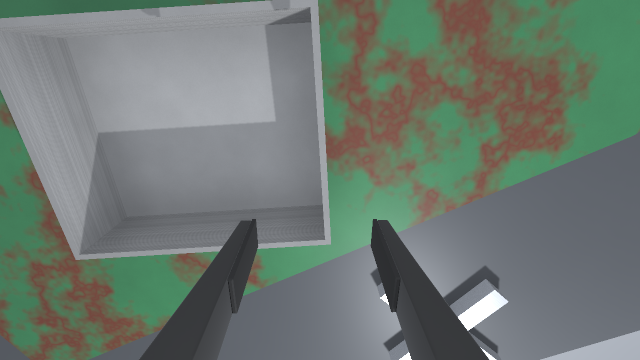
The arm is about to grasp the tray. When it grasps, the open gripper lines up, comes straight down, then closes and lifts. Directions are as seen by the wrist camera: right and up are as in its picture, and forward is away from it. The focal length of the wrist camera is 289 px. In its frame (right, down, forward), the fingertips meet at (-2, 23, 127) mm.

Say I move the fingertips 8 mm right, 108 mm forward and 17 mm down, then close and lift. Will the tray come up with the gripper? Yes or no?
No
